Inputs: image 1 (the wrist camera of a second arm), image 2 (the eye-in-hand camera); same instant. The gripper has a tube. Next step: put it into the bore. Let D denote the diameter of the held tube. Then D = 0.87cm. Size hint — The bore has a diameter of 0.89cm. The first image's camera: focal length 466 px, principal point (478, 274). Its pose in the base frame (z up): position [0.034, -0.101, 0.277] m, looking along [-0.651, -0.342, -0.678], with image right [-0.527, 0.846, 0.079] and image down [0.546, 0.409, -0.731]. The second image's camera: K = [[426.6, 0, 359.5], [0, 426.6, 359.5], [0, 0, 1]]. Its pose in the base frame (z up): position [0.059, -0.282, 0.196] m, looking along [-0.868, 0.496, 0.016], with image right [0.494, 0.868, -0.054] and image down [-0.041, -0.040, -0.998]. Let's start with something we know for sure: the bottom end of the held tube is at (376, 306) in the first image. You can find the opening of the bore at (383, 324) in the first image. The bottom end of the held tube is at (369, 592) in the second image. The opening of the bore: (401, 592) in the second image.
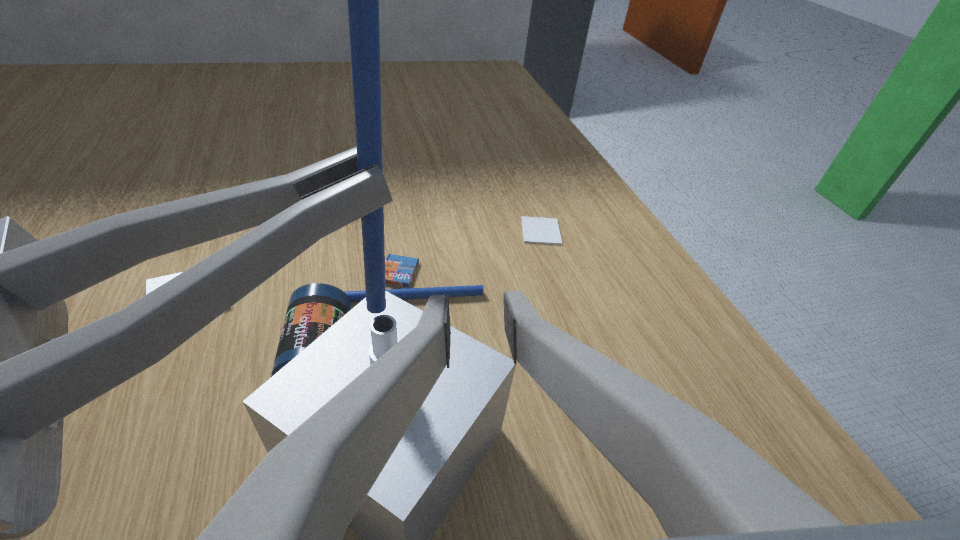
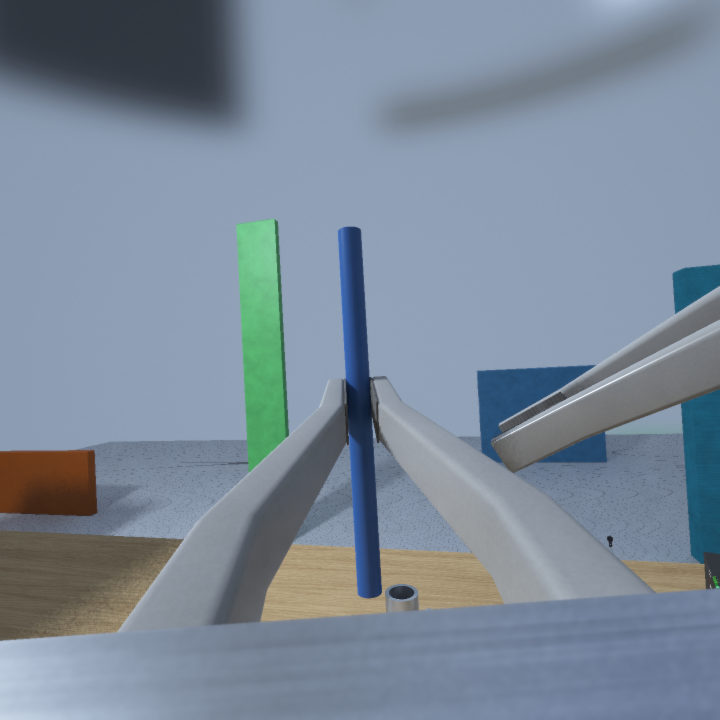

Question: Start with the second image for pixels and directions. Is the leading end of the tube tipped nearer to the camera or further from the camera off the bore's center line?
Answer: Nearer
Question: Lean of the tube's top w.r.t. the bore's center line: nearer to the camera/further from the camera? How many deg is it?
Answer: Further, 2°
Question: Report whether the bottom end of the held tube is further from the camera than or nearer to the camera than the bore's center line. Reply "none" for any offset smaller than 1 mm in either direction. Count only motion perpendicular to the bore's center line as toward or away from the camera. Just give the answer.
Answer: none
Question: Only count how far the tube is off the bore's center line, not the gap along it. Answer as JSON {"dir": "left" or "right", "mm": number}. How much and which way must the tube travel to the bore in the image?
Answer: {"dir": "right", "mm": 11}
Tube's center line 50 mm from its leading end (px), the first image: (372, 217)
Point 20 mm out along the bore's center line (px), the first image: (380, 292)
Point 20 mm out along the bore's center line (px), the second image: (398, 535)
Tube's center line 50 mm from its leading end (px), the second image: (361, 448)
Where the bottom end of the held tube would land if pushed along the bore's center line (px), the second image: (369, 593)
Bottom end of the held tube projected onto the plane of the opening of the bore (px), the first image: (376, 307)
